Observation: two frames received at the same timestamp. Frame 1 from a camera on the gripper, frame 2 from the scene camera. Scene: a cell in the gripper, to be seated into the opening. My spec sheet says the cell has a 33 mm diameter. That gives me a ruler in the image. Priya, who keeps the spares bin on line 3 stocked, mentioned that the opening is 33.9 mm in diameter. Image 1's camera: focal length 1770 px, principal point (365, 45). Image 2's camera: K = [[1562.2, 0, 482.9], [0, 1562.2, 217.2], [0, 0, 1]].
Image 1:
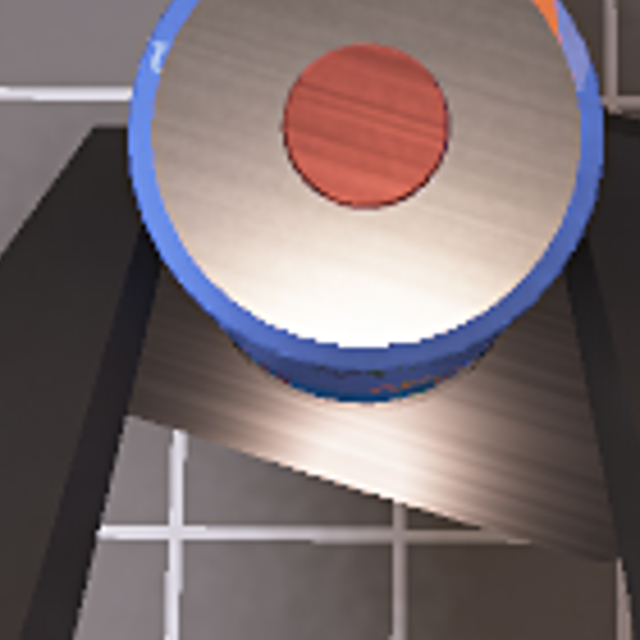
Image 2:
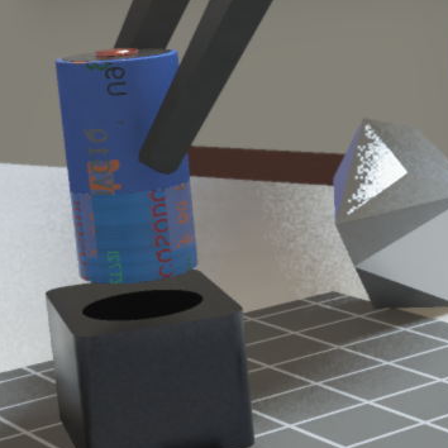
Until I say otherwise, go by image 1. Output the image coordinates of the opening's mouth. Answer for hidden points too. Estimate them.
(363, 253)

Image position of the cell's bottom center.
(363, 240)

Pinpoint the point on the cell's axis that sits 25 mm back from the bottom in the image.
(364, 204)

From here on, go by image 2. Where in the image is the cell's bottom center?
(139, 270)

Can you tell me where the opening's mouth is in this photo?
(143, 304)

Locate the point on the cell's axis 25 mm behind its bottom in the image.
(130, 183)

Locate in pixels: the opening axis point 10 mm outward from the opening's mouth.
(139, 270)

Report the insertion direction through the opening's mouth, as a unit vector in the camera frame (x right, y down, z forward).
[0.06, 0.98, 0.20]

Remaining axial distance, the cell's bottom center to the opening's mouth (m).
0.010 m

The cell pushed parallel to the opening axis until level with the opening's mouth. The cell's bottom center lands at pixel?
(142, 304)

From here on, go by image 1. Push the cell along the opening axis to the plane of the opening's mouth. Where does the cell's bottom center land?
(363, 252)

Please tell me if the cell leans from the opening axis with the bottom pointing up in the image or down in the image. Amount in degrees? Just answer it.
0°
